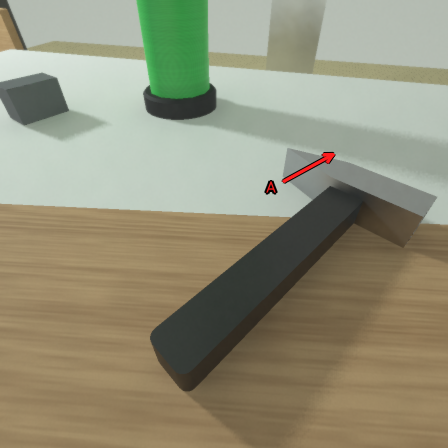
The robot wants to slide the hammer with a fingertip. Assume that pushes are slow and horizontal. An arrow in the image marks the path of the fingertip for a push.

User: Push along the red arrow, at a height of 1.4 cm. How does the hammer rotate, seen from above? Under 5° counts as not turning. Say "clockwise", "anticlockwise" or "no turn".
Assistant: clockwise
